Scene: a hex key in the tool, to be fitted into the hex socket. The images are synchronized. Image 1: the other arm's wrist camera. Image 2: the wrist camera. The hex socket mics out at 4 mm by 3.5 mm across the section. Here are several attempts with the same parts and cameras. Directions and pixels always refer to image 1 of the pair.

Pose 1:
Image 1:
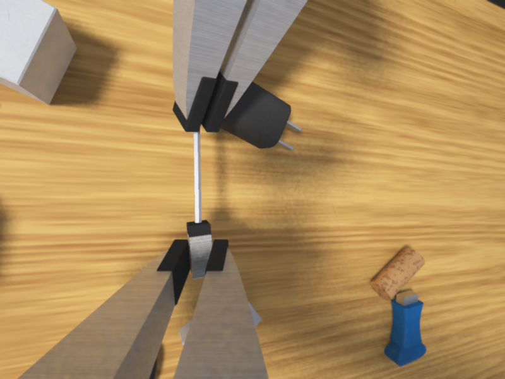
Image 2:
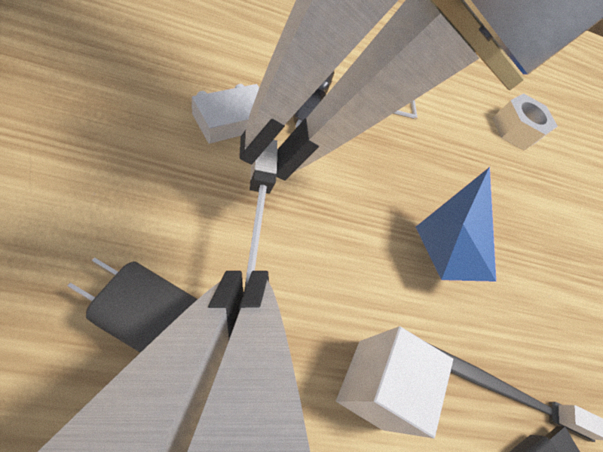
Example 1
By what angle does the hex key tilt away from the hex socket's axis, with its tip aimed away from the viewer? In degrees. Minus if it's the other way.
-3
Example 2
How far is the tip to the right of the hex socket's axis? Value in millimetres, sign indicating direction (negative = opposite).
0.1
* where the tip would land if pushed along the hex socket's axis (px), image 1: (198, 223)

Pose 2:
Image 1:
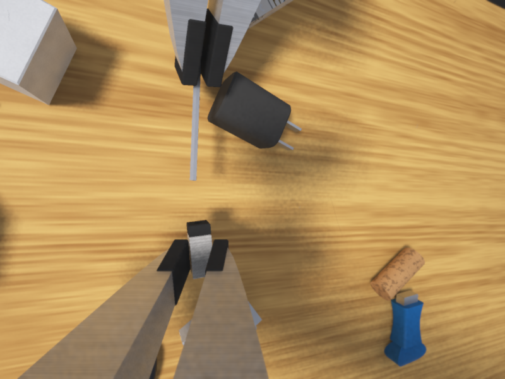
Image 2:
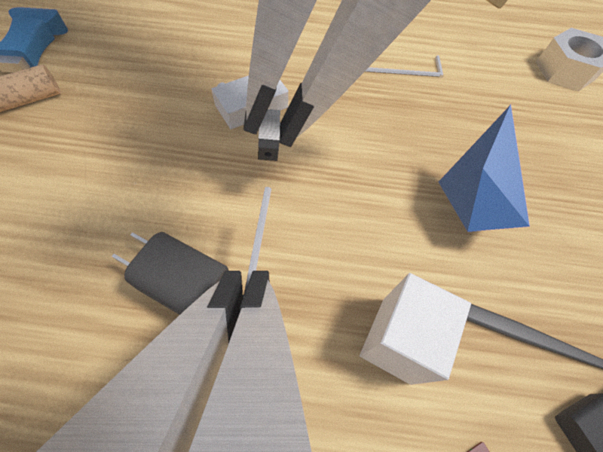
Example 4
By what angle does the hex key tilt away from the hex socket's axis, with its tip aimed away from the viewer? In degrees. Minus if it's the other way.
-1
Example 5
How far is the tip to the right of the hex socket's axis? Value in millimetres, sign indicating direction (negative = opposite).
-0.6
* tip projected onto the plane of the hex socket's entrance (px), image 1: (196, 223)

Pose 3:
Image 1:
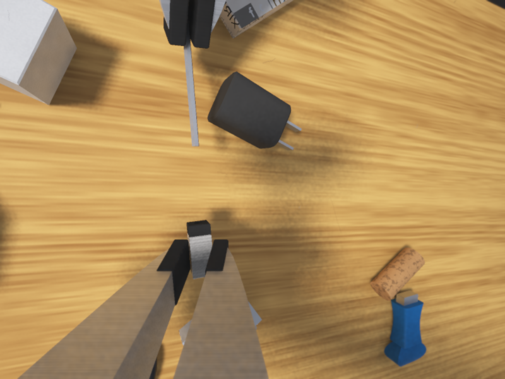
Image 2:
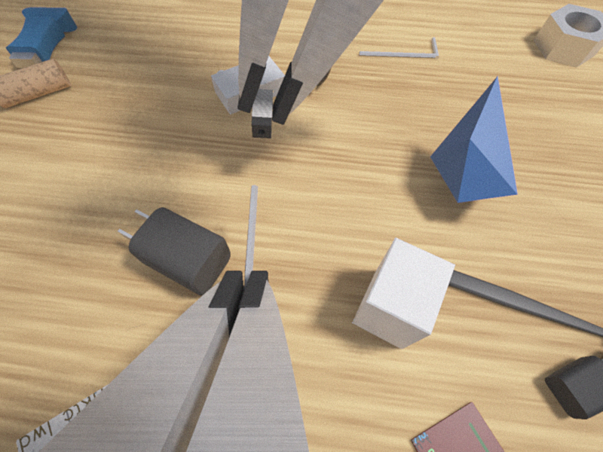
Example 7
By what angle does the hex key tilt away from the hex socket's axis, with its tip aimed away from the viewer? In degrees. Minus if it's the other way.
0
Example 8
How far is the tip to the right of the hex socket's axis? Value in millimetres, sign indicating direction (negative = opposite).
1.7
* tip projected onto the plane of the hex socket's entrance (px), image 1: (202, 223)

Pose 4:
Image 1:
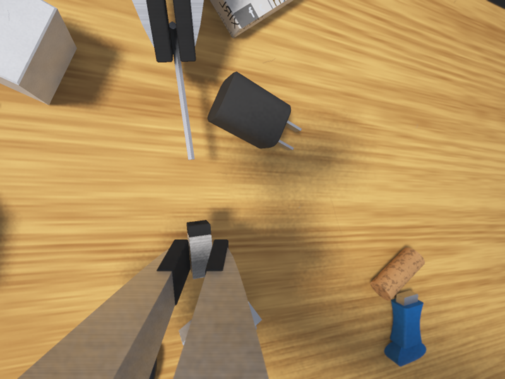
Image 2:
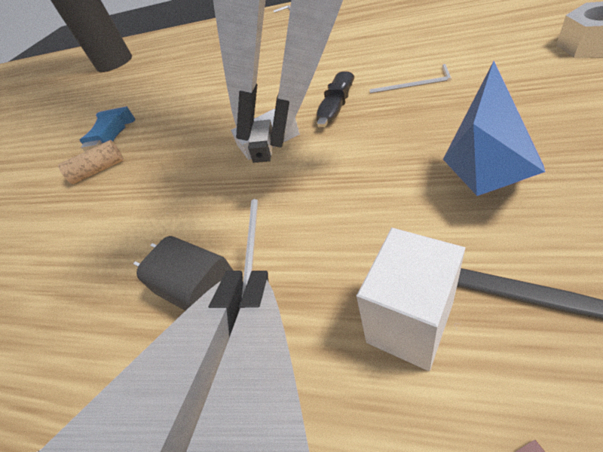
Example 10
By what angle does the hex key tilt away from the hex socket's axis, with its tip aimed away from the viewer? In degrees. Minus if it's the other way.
0
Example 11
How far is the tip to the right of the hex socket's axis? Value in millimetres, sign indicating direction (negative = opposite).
-0.6
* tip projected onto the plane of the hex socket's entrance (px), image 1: (196, 221)
